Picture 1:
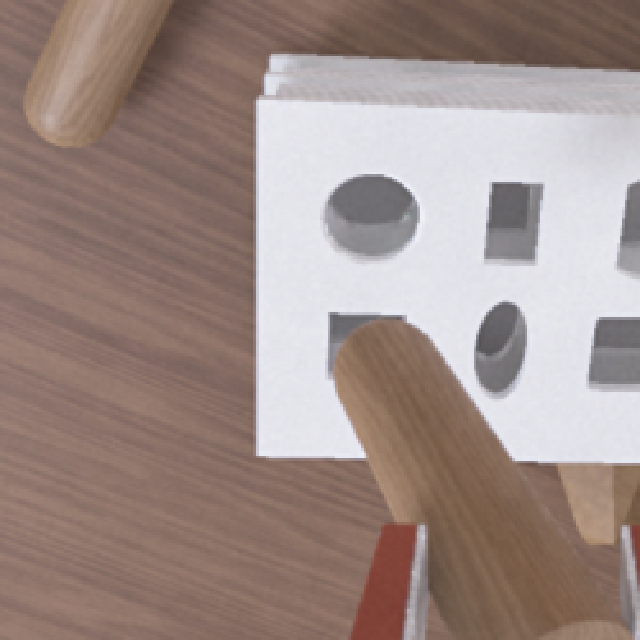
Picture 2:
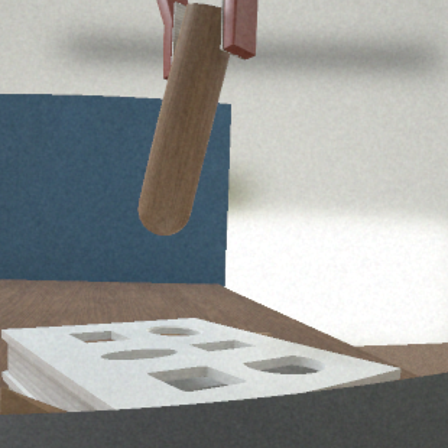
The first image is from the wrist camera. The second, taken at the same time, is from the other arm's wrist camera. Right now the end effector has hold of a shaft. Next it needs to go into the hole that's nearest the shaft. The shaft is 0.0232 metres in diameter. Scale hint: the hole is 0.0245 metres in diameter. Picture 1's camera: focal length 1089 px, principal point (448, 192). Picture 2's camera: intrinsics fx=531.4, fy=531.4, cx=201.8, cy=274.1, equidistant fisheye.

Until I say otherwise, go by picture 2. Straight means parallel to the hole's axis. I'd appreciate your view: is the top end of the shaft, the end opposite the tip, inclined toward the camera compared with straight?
Yes
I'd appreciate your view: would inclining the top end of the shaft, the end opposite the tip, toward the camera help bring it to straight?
No
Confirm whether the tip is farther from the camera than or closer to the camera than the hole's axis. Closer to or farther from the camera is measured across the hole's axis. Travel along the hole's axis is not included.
Closer
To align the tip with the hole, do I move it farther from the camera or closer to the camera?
Farther
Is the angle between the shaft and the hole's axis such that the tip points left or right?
Left
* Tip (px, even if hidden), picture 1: (373, 348)
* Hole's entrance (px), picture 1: (372, 219)
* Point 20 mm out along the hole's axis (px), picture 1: (372, 255)
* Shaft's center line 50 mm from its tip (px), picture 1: (448, 479)
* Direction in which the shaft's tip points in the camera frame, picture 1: [-0.33, -0.35, 0.88]
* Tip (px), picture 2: (158, 234)
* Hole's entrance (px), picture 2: (174, 330)
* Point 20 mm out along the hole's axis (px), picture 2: (176, 287)
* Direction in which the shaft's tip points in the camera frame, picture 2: [-0.24, 0.94, 0.25]
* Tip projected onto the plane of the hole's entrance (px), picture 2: (155, 332)
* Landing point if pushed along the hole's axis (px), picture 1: (374, 256)
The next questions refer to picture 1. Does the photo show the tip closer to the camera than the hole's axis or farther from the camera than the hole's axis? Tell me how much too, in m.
Farther, 0.0105 m
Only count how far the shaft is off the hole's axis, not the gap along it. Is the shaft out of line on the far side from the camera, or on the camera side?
On the far side from the camera, 10.5 mm.
